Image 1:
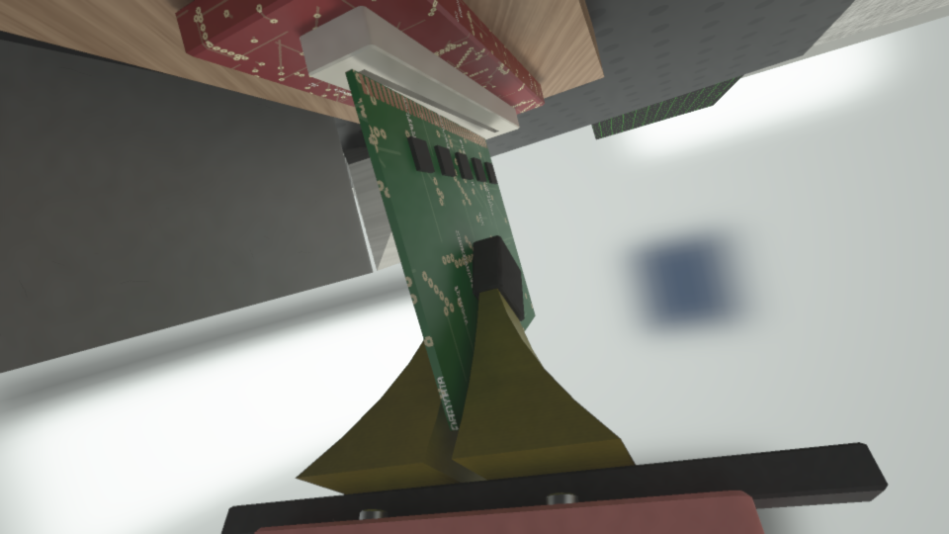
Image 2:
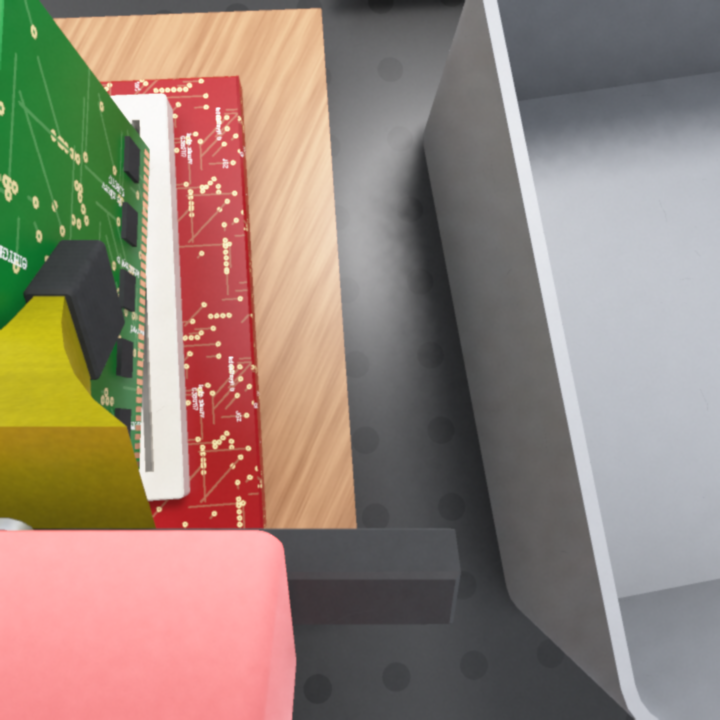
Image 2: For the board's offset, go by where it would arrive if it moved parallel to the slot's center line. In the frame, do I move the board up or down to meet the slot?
up
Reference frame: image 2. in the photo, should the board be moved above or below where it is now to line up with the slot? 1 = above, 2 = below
1
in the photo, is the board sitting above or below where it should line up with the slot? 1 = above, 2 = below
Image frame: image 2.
2
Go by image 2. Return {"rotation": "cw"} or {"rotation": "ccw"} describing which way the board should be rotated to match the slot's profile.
{"rotation": "ccw"}
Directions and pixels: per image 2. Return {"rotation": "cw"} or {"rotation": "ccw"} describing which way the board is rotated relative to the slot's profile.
{"rotation": "cw"}
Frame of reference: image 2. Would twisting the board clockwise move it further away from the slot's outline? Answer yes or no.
Yes
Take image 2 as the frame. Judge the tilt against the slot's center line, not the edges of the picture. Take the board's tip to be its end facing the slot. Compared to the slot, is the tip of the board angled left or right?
Right.
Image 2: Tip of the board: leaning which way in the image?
Right
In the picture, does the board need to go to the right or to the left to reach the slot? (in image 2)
It needs to go to the left.
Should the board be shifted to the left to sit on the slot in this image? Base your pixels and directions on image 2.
Yes
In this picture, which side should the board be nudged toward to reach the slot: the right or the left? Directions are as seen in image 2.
It should be nudged toward the left.
